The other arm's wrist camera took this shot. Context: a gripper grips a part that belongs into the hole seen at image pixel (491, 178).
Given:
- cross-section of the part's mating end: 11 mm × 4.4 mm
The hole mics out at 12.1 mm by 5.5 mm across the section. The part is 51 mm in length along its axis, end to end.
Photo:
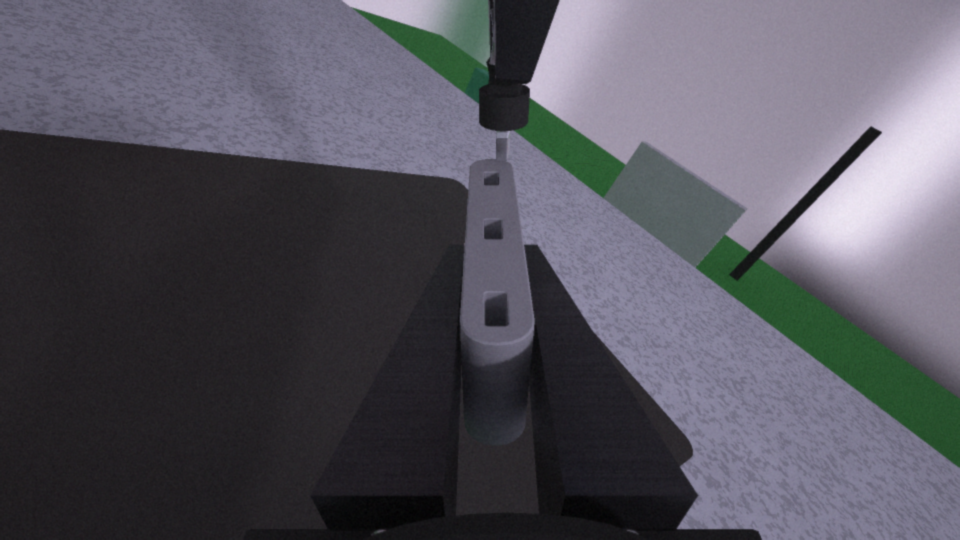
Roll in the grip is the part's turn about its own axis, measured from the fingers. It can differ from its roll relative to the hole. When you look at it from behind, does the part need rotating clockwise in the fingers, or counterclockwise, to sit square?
counterclockwise
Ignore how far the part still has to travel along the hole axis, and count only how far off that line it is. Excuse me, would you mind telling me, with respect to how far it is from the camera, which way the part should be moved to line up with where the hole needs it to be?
Nearer the camera
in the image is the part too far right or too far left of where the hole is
too far right
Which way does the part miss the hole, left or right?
right
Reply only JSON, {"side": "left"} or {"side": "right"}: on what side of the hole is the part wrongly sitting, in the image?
{"side": "right"}
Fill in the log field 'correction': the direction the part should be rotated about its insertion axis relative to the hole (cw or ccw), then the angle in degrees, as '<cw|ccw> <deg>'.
ccw 7.2
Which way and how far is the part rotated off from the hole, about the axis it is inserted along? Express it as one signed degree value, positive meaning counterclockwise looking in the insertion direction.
-7.2°
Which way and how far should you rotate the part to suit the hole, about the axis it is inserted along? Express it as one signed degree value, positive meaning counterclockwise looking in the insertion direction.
+7.2°
